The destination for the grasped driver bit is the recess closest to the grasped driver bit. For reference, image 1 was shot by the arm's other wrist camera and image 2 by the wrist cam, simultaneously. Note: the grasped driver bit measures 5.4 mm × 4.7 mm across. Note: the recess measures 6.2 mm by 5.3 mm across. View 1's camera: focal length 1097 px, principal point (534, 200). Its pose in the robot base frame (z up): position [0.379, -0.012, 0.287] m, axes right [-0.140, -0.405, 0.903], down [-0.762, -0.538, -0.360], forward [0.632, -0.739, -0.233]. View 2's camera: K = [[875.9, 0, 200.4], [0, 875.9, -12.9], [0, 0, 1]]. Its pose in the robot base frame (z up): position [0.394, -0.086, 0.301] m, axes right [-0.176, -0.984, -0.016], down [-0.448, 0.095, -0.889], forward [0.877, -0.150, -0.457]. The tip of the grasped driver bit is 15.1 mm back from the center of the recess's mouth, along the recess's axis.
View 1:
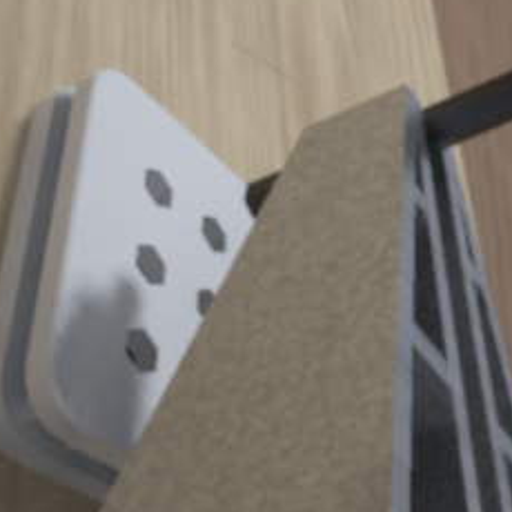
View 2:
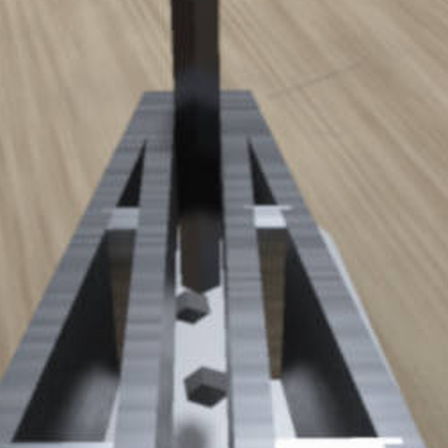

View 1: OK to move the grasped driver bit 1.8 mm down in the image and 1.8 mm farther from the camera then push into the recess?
No. That move goes the wrong way. Turn the grasped driver bit 10 deg counterclockwise, as seen from its back end. Shift the grasped driver bit 1.8 mm down in the image and 1.8 mm closer to the camera. Then slide it straight in.
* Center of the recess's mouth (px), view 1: (151, 264)
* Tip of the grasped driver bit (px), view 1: (254, 205)
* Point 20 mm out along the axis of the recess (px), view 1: (288, 206)
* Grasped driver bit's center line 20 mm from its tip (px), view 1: (397, 144)
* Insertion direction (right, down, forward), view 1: [-0.90, 0.36, 0.23]
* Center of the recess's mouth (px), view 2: (206, 386)
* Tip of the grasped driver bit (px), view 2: (201, 279)
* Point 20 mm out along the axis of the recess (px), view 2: (204, 263)
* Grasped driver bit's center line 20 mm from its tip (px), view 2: (198, 138)
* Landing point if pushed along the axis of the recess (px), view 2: (203, 369)
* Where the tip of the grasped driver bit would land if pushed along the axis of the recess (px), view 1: (152, 248)
